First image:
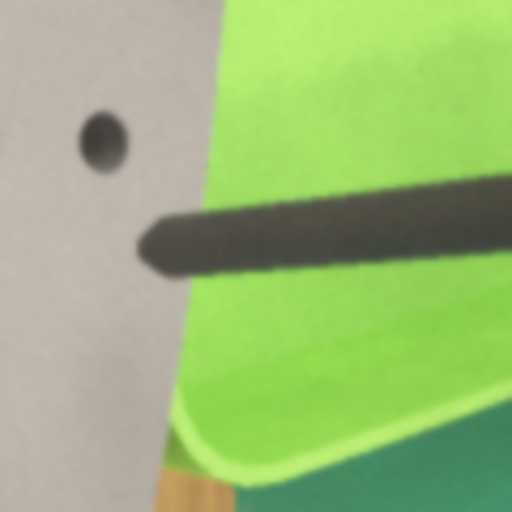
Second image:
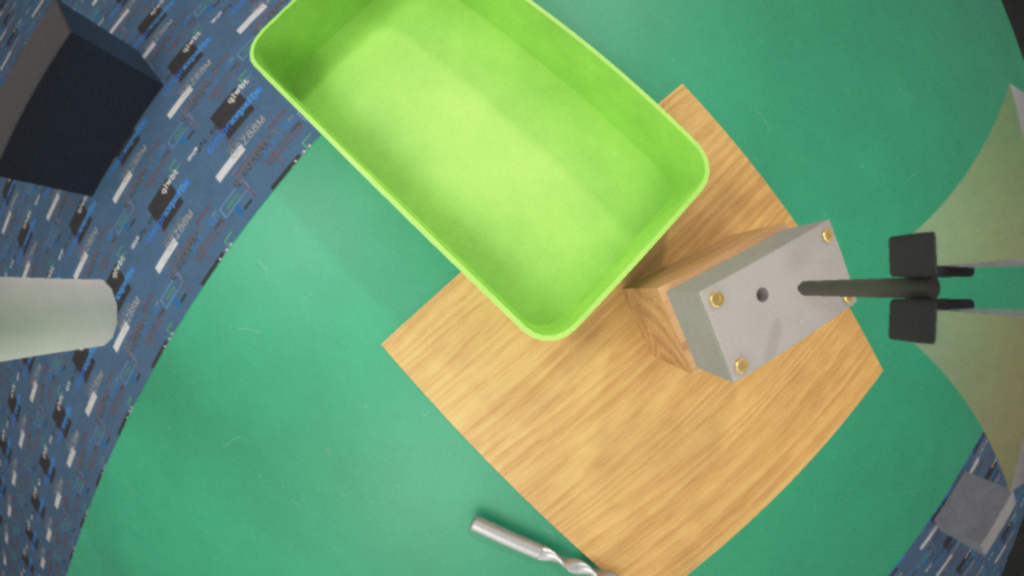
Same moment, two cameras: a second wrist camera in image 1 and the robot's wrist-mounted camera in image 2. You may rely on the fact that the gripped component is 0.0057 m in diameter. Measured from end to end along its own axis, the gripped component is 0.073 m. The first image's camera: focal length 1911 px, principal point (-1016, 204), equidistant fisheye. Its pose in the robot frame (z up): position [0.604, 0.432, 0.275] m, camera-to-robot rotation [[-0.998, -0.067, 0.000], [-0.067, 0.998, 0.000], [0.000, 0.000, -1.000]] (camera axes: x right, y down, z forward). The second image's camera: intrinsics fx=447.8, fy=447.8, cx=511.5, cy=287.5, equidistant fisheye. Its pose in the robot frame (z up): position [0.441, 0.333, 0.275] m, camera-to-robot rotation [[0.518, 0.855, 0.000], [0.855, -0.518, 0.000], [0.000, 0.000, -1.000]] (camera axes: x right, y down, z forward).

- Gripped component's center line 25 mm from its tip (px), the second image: (835, 288)
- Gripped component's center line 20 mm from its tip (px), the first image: (289, 235)
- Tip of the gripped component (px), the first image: (148, 249)

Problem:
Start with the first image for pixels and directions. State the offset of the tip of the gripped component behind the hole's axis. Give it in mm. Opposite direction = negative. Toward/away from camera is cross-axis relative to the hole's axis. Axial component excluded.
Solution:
-3.8

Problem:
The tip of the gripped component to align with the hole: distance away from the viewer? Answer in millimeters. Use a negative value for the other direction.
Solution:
3.8
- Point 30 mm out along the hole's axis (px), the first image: (290, 132)

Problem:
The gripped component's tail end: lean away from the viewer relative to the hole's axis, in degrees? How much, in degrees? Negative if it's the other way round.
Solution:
3
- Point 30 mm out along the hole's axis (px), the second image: (805, 296)
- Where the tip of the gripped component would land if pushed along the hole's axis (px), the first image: (74, 246)

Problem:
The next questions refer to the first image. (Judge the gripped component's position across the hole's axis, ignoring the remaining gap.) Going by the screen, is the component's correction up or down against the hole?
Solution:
The correction is up on the screen.
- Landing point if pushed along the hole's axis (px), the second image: (782, 288)
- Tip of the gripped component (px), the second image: (800, 288)
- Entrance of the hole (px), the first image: (104, 142)

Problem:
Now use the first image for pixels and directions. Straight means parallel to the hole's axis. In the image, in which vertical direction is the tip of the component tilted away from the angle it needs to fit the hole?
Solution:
Down
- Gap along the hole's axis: 13.1 mm
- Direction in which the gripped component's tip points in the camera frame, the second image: [0.09, 0.00, 1.00]
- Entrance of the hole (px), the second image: (762, 294)
